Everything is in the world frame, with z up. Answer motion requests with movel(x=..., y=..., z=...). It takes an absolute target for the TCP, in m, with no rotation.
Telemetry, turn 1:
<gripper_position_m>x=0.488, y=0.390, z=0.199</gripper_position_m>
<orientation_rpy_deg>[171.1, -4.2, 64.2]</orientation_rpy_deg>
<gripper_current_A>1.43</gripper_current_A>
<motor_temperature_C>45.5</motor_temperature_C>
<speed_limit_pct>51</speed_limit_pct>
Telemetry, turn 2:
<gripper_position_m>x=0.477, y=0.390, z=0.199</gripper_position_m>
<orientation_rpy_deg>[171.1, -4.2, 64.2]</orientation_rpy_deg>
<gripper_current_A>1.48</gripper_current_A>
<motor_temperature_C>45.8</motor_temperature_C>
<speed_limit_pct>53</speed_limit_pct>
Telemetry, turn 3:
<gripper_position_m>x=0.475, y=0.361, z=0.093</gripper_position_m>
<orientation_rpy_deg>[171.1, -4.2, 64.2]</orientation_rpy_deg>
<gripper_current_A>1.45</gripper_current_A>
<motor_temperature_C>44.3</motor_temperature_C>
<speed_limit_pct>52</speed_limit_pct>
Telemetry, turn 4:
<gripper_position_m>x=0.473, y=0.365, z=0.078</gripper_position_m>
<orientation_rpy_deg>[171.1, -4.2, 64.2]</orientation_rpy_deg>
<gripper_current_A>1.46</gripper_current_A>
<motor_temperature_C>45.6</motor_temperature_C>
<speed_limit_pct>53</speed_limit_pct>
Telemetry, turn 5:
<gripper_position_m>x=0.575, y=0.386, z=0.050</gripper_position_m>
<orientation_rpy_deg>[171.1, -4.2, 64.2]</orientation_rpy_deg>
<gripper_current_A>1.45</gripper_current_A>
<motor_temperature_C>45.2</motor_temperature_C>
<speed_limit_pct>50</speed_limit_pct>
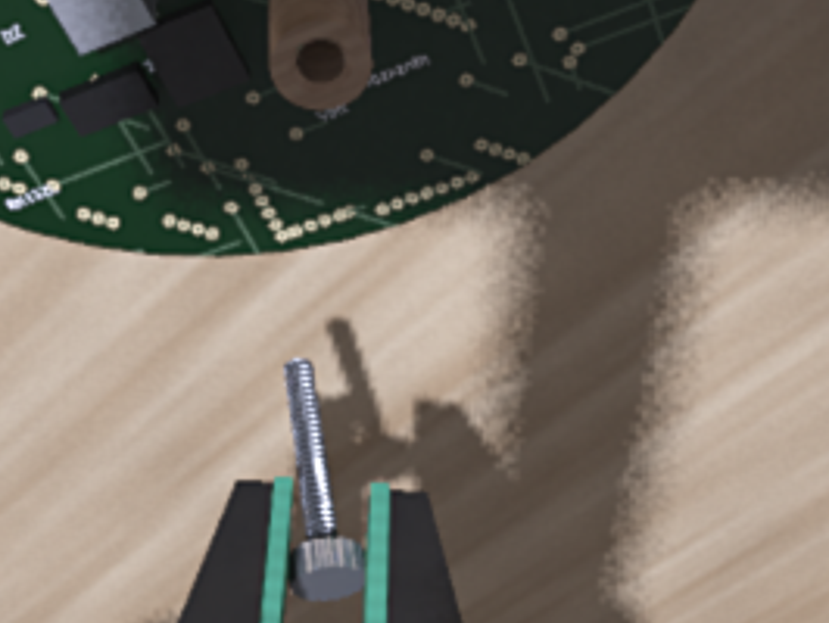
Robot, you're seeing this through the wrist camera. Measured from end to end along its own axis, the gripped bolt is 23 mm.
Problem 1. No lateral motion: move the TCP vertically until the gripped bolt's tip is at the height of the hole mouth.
movel(x=0.575, y=0.386, z=0.036)

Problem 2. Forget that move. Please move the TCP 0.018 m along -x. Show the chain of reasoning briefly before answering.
Now at x=0.575, y=0.386, z=0.050
Move by x=-0.018, y=0.000, z=0.000
x: 0.575 - 0.018 = 0.557
y: 0.386 + 0.000 = 0.386
z: 0.050 + 0.000 = 0.050
Final answer: movel(x=0.557, y=0.386, z=0.050)

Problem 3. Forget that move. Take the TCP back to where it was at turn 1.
movel(x=0.488, y=0.390, z=0.199)
